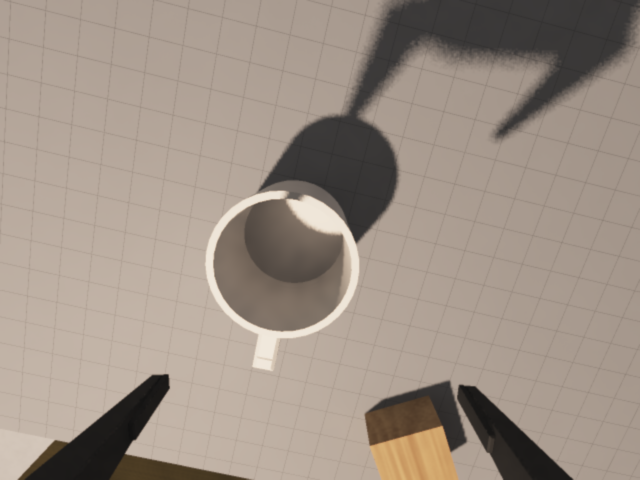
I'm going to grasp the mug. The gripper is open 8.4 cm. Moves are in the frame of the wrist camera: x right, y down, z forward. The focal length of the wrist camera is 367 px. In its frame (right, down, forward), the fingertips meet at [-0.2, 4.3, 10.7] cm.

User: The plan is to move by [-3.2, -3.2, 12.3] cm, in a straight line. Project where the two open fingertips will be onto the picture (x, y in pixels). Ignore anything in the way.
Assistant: [199, 253] and [333, 258]

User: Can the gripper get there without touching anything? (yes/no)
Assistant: no

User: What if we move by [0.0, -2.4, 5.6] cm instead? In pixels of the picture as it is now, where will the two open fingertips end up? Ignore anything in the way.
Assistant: [221, 277] and [409, 284]
